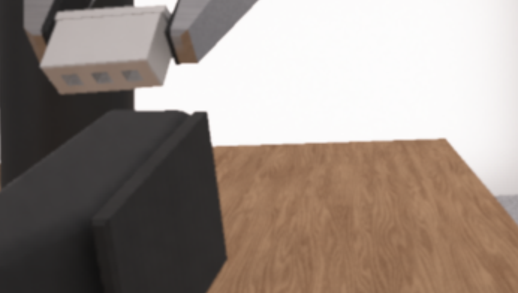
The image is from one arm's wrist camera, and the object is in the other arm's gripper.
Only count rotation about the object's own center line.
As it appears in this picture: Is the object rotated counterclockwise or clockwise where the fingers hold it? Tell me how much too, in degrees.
Counterclockwise, 6 degrees
